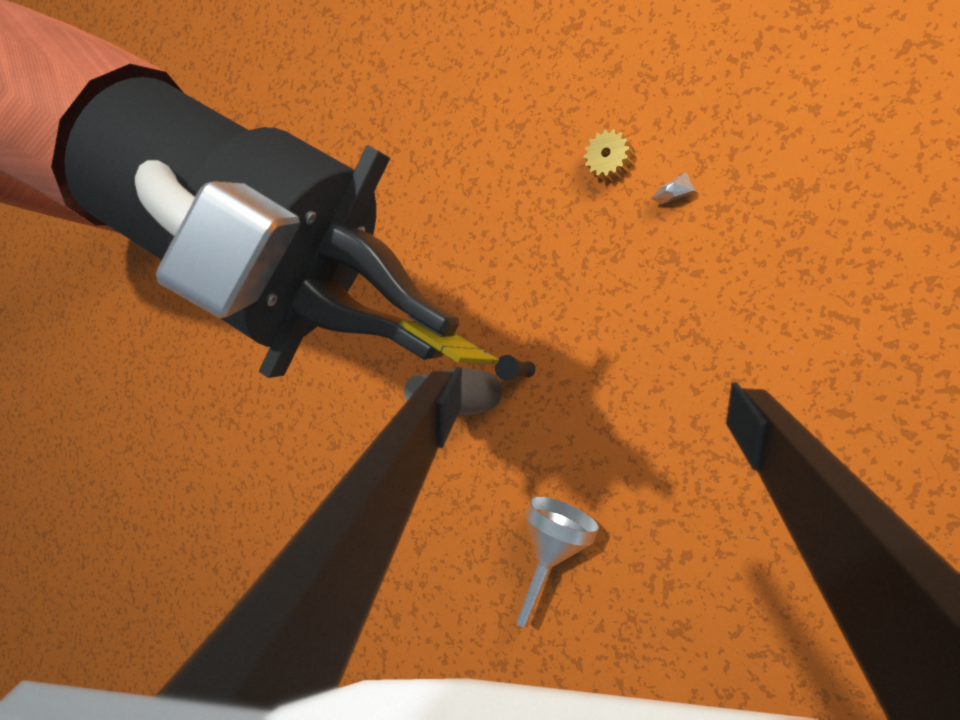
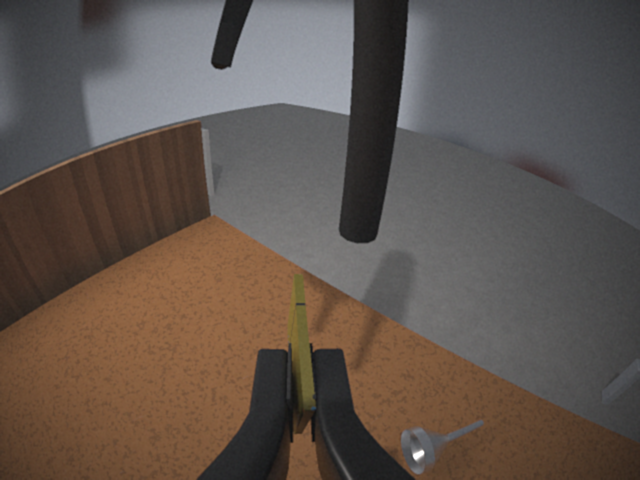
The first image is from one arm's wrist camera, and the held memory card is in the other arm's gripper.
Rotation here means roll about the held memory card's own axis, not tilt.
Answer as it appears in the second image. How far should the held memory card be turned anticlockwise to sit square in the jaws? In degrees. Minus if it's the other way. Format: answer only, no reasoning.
6
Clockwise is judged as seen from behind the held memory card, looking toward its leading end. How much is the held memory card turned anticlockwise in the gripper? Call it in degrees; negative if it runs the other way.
-6
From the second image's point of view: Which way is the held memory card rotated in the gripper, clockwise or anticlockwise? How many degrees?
6 degrees clockwise
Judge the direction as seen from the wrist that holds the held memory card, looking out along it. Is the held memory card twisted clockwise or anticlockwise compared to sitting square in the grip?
clockwise
